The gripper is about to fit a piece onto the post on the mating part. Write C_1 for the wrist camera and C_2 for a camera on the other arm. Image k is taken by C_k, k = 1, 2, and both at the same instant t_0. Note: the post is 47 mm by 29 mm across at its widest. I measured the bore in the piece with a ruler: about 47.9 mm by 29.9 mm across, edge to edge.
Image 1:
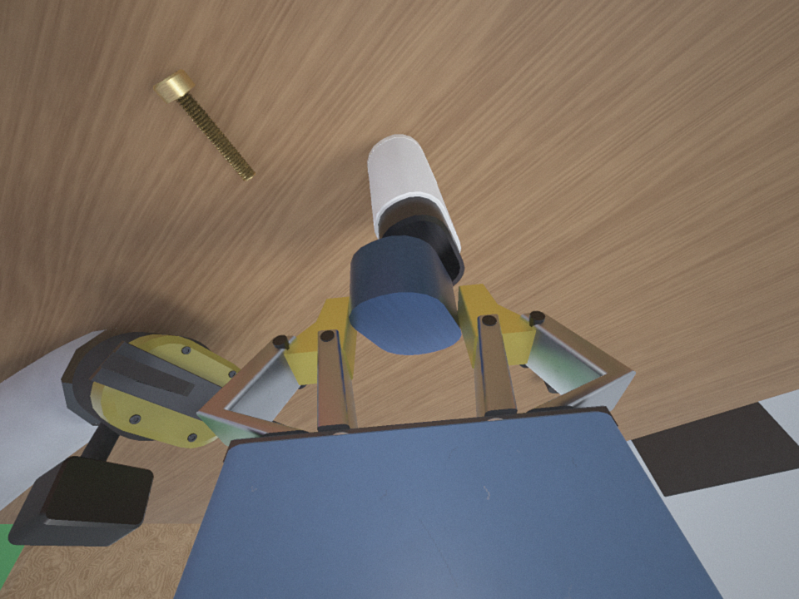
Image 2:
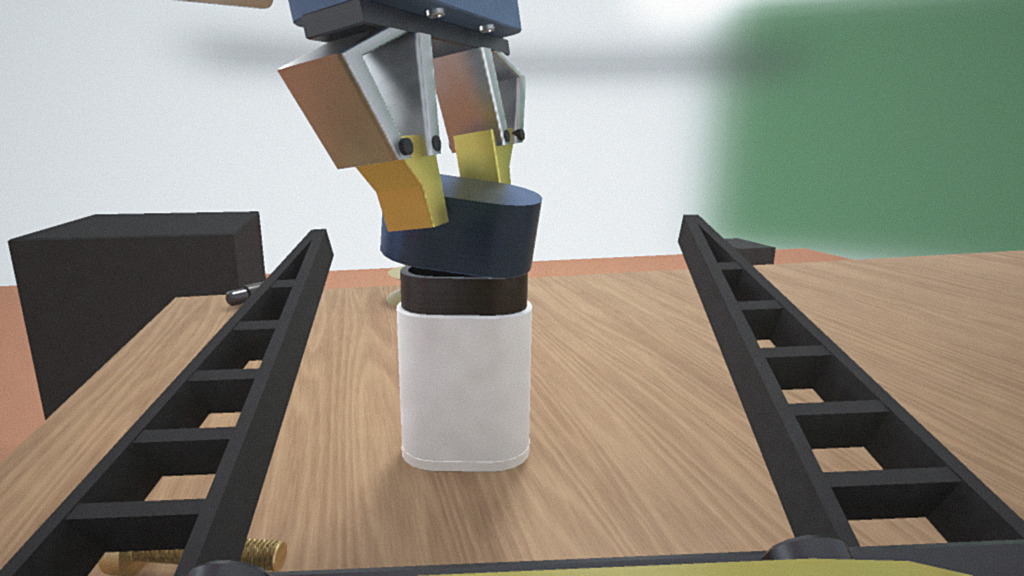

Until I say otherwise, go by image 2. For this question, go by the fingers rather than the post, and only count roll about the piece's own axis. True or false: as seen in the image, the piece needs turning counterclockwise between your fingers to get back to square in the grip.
False
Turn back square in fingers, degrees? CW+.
+20.7°
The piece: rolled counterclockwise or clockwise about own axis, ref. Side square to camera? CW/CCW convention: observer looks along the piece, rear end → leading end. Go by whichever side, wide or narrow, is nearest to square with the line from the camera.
Clockwise
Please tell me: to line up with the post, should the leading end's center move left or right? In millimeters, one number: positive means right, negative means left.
+2.6
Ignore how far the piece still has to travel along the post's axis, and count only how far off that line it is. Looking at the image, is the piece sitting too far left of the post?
Yes
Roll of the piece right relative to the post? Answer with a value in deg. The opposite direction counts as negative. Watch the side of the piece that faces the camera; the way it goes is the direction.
-1.2
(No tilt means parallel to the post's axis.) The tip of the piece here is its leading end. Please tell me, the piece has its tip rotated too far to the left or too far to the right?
Too far to the left.
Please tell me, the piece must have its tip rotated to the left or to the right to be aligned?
To the right.
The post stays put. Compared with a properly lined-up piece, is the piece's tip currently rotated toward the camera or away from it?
The tip is rotated 7.7° away from the camera.
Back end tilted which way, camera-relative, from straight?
Toward the camera.
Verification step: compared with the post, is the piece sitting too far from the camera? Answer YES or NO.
NO
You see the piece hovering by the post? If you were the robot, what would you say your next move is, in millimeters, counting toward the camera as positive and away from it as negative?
-9.7 mm
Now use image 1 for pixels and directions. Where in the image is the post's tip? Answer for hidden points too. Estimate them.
x=424, y=260
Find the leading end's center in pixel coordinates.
x=404, y=277
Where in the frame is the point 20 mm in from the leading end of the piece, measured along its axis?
x=408, y=319
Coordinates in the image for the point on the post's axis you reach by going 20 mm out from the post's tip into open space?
x=433, y=293
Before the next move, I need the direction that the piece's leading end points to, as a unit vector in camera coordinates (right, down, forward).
[-0.06, -0.84, 0.54]
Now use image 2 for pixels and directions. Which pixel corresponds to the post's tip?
x=464, y=269
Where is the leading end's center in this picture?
x=457, y=256
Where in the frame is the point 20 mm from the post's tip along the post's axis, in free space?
x=464, y=215
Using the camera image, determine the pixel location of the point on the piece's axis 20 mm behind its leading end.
x=463, y=200
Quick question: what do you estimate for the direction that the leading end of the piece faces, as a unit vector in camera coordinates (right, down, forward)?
[-0.14, 0.92, 0.36]
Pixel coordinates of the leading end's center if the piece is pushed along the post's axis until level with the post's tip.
x=457, y=275
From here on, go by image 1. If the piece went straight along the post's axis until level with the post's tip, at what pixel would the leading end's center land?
x=402, y=266
